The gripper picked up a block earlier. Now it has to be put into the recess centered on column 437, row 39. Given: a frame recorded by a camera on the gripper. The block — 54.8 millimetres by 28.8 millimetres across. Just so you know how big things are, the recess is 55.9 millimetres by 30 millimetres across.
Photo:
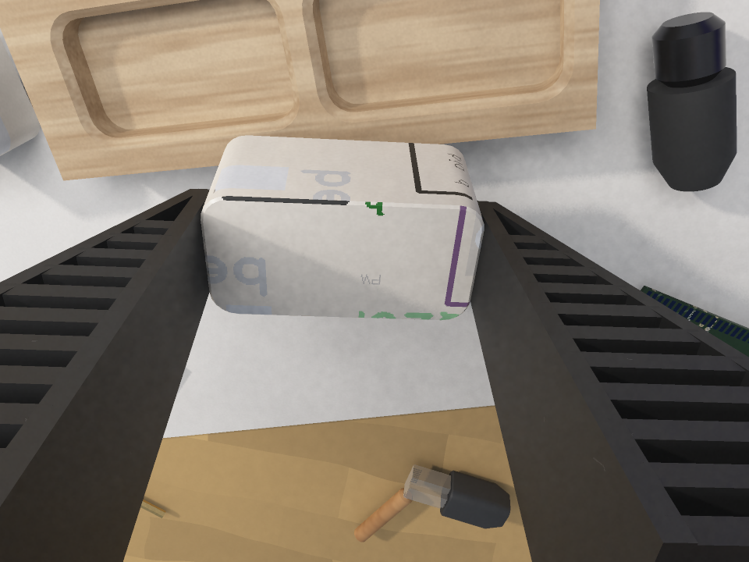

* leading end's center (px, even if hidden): [344, 195]
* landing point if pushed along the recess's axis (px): [355, 171]
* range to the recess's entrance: 15.4 cm
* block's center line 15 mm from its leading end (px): [343, 230]
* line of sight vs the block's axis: 29.7 degrees

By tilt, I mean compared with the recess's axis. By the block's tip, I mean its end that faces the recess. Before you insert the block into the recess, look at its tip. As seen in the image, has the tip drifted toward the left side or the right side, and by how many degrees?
The left side, 10.4 degrees

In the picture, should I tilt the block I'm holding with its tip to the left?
No
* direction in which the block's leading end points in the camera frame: [-0.02, -0.61, 0.79]

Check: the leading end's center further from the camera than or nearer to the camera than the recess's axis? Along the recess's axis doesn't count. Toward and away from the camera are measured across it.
further

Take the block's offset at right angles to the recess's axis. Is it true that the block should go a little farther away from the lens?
No

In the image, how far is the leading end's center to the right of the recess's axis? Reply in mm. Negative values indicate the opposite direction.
-7.2

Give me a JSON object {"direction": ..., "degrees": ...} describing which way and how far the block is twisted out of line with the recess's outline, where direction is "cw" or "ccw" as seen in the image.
{"direction": "cw", "degrees": 12.2}

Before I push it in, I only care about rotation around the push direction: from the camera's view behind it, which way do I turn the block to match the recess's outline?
Counterclockwise

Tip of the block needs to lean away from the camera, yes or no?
Yes

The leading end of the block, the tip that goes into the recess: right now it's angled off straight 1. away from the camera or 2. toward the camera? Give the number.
2

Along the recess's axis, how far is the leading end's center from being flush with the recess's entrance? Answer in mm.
Hard to tell when looking along the axis: probably 6 to 22 mm. A side view would settle it.
